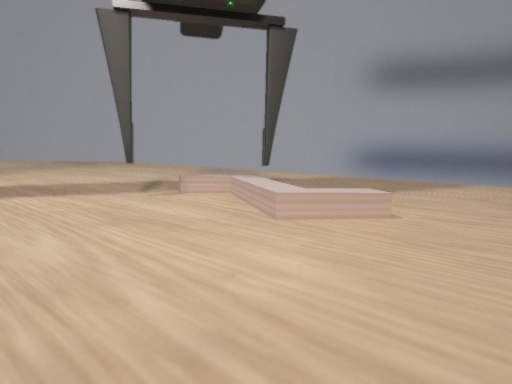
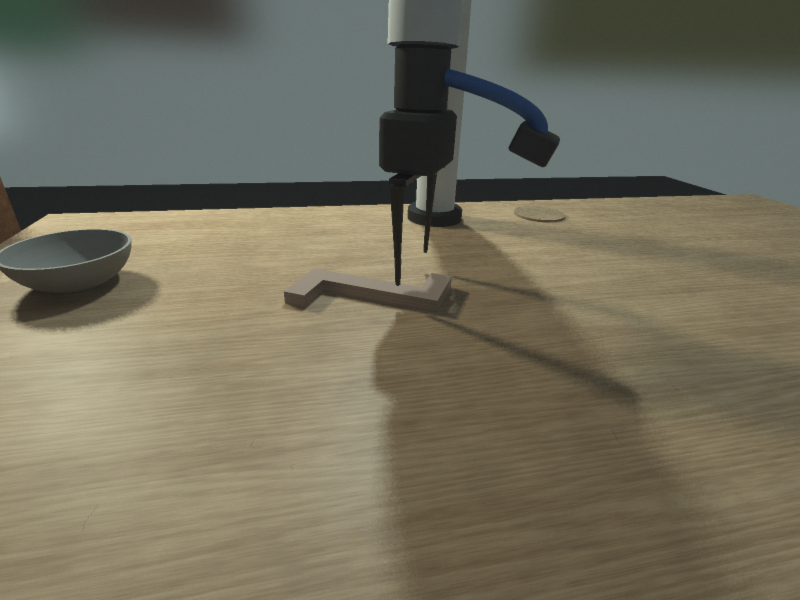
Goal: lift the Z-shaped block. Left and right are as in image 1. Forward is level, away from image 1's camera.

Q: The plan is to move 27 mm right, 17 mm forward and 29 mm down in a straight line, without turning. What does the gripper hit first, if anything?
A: The table
